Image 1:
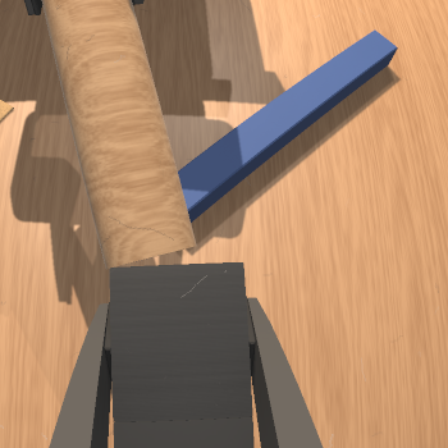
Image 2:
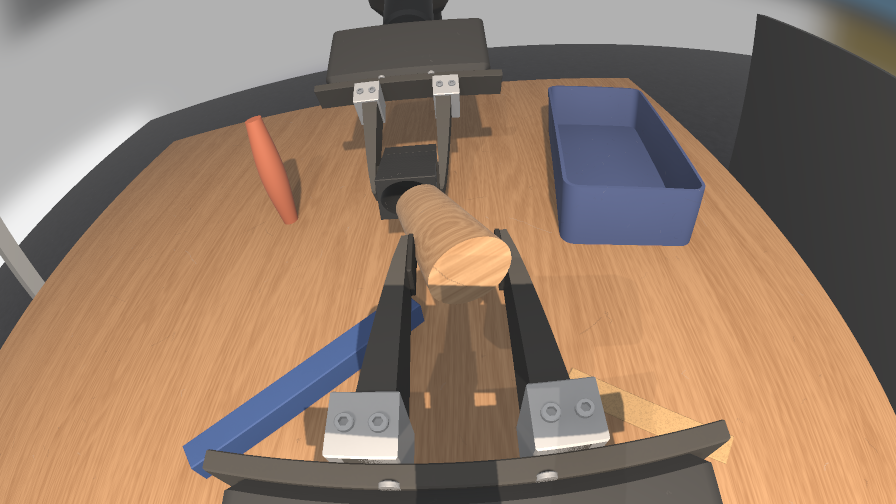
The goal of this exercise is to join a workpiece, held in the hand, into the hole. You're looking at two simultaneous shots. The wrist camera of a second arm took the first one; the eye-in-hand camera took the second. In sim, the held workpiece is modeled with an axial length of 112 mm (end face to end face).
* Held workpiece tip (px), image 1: (152, 257)
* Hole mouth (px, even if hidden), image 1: (177, 276)
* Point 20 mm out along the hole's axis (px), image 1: (174, 210)
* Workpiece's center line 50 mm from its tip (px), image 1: (110, 93)
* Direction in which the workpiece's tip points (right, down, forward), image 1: [0.25, 0.96, 0.13]
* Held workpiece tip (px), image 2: (418, 203)
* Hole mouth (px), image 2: (407, 198)
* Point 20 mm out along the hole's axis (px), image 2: (404, 216)
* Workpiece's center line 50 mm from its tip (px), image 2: (434, 223)
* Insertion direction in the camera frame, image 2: [-0.02, -0.58, 0.82]
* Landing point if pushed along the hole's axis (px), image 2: (419, 198)
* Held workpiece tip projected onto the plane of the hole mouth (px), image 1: (152, 277)

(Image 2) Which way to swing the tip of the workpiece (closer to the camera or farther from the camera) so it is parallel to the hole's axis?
Closer

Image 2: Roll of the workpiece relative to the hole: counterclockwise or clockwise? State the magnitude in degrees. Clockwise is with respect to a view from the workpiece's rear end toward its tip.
Counterclockwise, 22°

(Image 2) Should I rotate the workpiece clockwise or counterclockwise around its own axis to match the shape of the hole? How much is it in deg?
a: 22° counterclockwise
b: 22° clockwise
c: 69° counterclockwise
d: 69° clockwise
b

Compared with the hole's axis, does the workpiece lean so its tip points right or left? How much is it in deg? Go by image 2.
Left, 8°

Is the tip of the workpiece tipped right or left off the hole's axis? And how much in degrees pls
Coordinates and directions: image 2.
Left, 8°

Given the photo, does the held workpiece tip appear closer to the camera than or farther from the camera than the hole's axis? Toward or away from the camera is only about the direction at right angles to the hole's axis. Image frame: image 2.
Closer

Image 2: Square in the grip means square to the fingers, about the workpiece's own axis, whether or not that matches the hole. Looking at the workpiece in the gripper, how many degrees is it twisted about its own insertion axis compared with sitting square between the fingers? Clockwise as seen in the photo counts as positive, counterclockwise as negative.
-23°

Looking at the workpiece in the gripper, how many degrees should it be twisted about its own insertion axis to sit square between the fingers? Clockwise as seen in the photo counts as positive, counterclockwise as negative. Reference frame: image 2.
23°

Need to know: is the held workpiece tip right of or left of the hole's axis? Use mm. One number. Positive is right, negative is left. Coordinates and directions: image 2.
6.7

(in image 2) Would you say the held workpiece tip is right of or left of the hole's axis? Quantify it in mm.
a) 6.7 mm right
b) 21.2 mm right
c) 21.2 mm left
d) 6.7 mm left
a

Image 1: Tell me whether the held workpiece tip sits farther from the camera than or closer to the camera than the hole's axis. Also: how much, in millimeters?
Farther, 0.3 mm

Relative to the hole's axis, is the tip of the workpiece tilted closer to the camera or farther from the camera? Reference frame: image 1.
Farther

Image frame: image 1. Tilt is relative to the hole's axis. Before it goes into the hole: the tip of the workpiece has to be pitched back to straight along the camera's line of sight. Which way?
Toward the lens
